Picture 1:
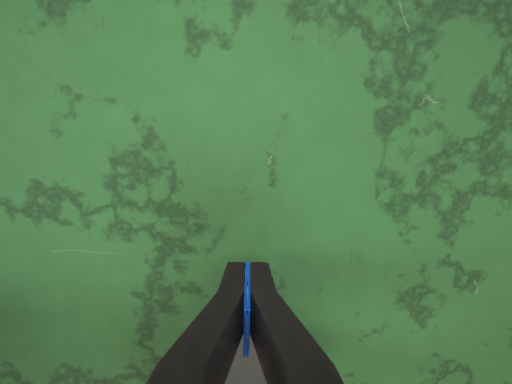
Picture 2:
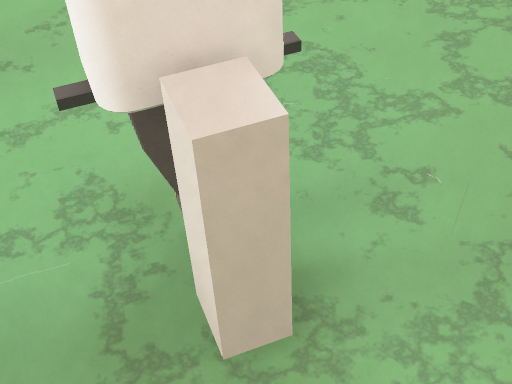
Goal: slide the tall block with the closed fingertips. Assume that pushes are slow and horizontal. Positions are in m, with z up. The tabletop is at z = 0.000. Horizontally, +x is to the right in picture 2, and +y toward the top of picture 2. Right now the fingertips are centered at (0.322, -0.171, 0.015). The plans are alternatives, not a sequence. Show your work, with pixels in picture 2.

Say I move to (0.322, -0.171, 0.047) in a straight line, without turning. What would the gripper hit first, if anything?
Path of the gripper's tip: (202, 210) to (195, 161)
Height above the table: 0.015 m to 0.047 m
Nothing is in the way.
Answer: Nothing

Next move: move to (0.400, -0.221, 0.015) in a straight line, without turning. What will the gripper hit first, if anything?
Path of the gripper's tip: (202, 210) to (372, 284)
Height above the table: 0.015 m to 0.015 m
After 0.012 m, the body of the gripper hits the tall block at (249, 96).
Answer: The tall block

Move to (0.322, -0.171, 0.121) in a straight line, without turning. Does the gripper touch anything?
Path of the gripper's tip: (202, 210) to (173, 13)
Height above the table: 0.015 m to 0.121 m
Nothing is in the way.
Answer: No.
